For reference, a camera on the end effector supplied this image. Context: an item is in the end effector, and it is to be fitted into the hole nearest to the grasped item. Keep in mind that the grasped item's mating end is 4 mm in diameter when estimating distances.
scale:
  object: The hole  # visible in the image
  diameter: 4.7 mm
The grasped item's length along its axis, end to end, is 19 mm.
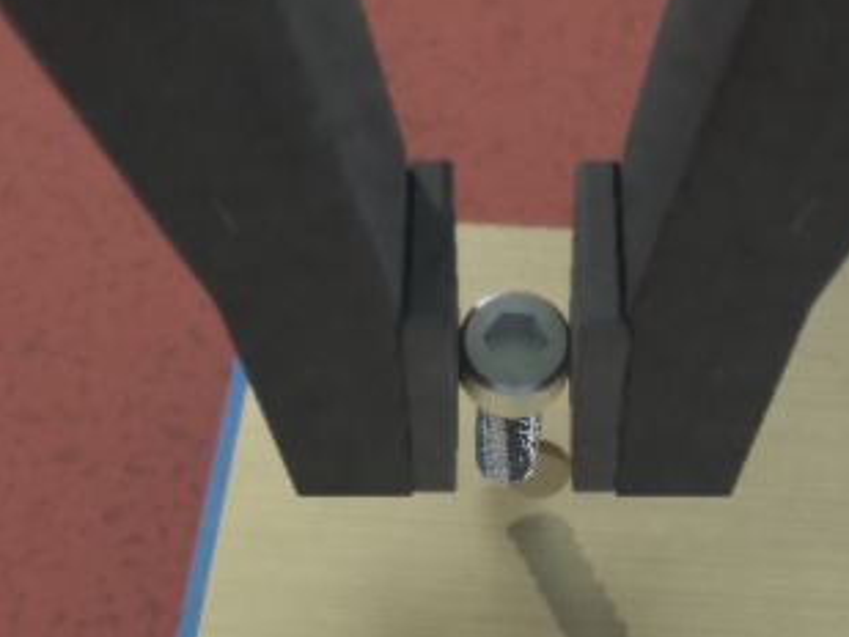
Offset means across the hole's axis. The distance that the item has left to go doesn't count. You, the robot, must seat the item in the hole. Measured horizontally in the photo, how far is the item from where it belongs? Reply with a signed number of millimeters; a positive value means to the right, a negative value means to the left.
-2.0 mm
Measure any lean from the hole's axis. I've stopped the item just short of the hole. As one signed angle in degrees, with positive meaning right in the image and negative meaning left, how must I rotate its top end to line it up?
-2°
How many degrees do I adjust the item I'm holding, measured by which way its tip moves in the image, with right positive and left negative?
2°
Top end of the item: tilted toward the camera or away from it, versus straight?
Toward
